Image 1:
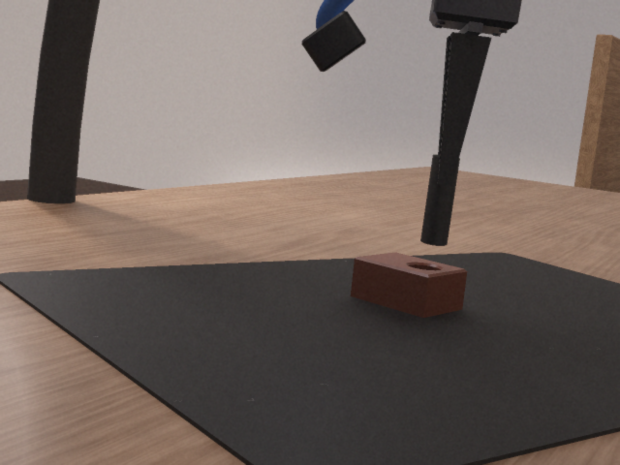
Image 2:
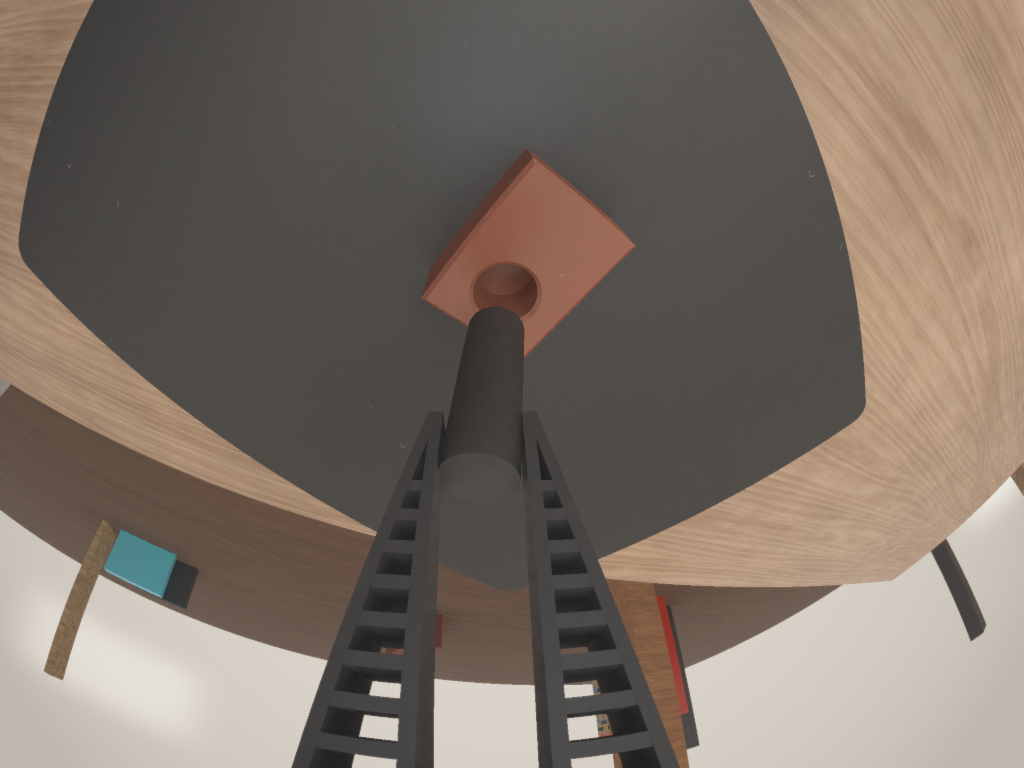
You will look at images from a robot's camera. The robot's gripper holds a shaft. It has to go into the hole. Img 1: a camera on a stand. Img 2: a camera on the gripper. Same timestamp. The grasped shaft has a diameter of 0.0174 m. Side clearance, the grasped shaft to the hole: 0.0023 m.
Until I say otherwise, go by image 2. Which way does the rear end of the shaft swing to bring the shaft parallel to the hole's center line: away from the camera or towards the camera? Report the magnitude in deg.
1° towards
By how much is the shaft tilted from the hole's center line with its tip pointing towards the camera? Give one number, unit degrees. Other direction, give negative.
1
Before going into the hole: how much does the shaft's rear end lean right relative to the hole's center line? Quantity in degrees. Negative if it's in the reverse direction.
-5
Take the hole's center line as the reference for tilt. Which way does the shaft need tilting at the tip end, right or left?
Left
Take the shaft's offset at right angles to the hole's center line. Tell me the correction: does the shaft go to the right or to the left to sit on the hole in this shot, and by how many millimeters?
To the right, 3.6 millimeters
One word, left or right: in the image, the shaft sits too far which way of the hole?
left
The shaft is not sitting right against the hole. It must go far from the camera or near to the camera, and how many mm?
Near to the camera, by 3.6 mm.
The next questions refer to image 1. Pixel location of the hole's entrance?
(424, 266)
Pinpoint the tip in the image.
(433, 242)
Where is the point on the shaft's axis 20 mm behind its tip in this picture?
(438, 212)
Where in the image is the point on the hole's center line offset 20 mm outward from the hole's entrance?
(428, 236)
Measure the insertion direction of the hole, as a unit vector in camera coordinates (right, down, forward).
[-0.10, 0.98, 0.16]
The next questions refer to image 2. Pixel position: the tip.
(496, 330)
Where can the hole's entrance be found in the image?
(505, 295)
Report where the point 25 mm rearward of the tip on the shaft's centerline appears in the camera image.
(489, 382)
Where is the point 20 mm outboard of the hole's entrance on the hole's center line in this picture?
(507, 325)
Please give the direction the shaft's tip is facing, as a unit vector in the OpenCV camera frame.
[0.04, -0.66, 0.75]
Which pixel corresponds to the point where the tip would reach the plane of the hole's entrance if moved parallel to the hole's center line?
(495, 305)
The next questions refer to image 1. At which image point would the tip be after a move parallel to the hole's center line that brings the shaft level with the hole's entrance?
(430, 267)
